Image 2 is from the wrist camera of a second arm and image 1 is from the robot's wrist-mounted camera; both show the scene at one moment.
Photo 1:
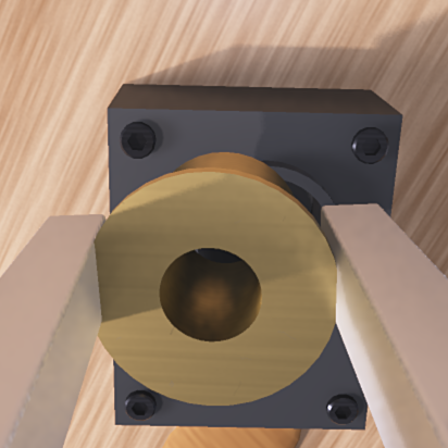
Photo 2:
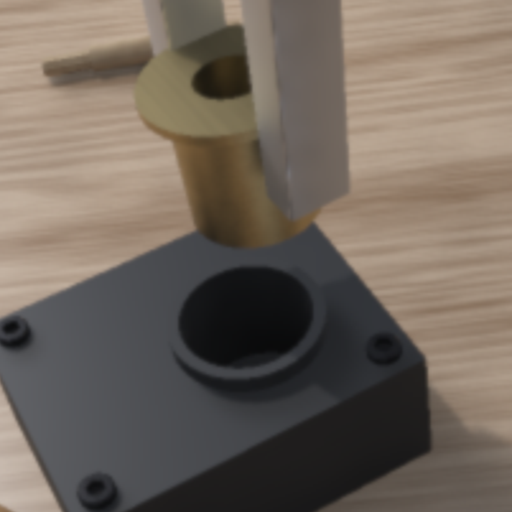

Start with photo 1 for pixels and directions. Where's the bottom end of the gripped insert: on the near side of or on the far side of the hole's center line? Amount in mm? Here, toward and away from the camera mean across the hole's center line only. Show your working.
Photo 1: leading end at (224, 225), hole at (264, 242)
Photo 2: leading end at (257, 203), hole at (245, 315)
Let g be the gap along the axis, d the offset away from photo 1's camera, and s the offset to the right in photo 1
s ≈ -6.3 mm
In photo 1 it looks -4.0 mm out along the axis: 0.36 g + 0.93 d + 0.06 s = -4.0
In photo 2 it looks 19.0 mm out along the axis: 0.67 g - 0.35 d - 0.65 s = 19.0
Solving: g = 16.8 mm, d = -10.4 mm
So: 10.4 mm to the near side
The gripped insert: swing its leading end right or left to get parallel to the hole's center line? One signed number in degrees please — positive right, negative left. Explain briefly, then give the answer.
Leading end at (224, 225)
20 mm back along its center line: (214, 273)
If it were straight, that would be at (228, 274)
The difference has a component of 13.3 px left
At about 7.38 px/mm, that's 13.3 / 7.38 = 1.8 mm
Its tail end leans asin(1.8 / 20) = 5° that way, so its leading end points right
So: -5
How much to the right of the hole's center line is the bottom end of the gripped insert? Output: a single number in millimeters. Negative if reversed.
-6.3
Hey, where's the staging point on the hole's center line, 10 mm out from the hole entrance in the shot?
(268, 263)
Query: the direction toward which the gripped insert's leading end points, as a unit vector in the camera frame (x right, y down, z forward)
[0.09, -0.36, 0.93]
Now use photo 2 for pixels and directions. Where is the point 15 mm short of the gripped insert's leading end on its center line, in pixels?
(243, 136)
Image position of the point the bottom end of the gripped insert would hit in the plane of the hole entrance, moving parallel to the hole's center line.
(269, 268)
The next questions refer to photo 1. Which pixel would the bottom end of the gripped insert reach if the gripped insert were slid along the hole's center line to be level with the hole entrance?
(222, 194)
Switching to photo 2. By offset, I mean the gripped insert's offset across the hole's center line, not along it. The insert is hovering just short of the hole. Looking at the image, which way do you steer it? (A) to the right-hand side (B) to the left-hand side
B
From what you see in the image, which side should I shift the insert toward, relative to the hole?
The left
